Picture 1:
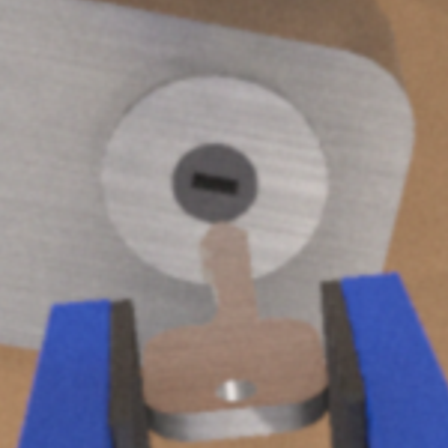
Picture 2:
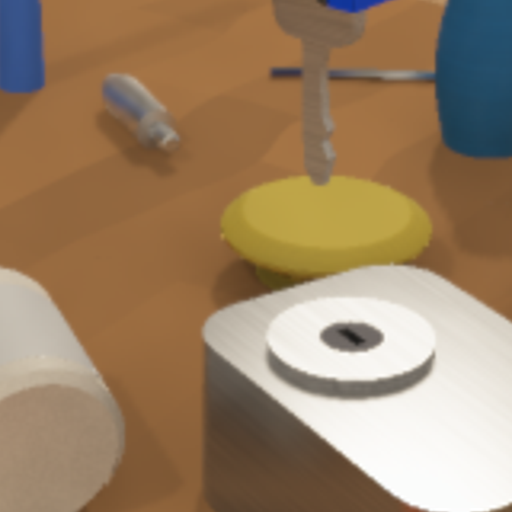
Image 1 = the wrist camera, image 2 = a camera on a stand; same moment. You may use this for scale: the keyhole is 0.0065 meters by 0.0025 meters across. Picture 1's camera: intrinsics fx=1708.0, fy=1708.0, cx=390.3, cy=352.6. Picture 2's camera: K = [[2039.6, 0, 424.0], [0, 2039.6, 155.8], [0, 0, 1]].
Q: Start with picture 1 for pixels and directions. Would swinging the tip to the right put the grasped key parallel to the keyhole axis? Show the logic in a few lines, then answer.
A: Tip at x=220, y=231
30 mm back along its center line: x=232, y=350
If it were straight, that would be at x=216, y=350
The difference has a component of 16.4 px to the right
At about 9.6 px/mm, that's 16.4 / 9.6 = 1.7 mm
Its rear end leans asin(1.7 / 30) = 3° that way, so its tip points to the left
Final answer: yes
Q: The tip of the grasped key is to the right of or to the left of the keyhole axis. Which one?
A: right
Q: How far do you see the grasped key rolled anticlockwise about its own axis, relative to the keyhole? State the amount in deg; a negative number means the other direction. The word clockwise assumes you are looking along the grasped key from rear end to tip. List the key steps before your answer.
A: Across its tip, its midline runs from x=213, y=231 to x=228, y=230
Matched to the keyhole, that would run from x=213, y=229 to x=228, y=232
So it's rolled about 15° anticlockwise
Final answer: 15
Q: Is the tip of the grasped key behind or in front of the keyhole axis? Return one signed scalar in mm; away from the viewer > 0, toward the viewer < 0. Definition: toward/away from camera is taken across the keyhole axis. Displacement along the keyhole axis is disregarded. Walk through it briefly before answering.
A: Picture 1: tip at x=220, y=231, keyhole at x=215, y=183
Picture 2: tip at x=320, y=183, keyhole at x=351, y=336
Let g be the gap along the axis, d the offset away from picture 1's camera, and s the offset to the right in picture 1
s ≈ 1.0 mm
In picture 1 it looks 5.6 mm out along the axis: 0.39 g + 0.92 d = 5.6
In picture 2 it looks 26.8 mm out along the axis: 0.87 g + 0.34 d + 0.35 s = 26.8
Solving: g = 33.6 mm, d = -8.2 mm
Final answer: -8.2
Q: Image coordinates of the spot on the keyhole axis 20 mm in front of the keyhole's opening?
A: x=212, y=244
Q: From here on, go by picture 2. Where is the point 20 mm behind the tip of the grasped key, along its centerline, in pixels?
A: x=319, y=76
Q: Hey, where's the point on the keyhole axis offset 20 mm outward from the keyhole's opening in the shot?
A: x=355, y=240
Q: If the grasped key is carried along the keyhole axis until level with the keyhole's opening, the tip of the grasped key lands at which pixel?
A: x=315, y=348
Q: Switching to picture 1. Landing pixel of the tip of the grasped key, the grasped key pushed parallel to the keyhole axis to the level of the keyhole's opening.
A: x=225, y=129
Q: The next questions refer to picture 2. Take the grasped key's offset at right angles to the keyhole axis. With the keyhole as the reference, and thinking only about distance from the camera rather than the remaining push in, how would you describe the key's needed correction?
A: Further from the camera
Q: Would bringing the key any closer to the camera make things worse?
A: Yes
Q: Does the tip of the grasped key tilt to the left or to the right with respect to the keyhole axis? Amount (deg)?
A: 2° right
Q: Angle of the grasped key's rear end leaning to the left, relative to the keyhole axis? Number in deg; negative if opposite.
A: 2
